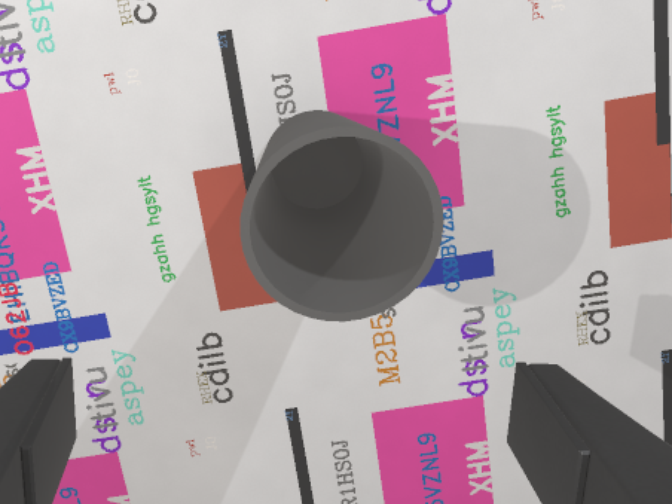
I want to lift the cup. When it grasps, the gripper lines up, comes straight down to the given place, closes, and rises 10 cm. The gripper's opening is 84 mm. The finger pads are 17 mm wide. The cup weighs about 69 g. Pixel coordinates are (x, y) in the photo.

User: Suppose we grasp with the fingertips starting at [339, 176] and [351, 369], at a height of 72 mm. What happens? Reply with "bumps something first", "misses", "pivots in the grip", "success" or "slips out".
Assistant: success
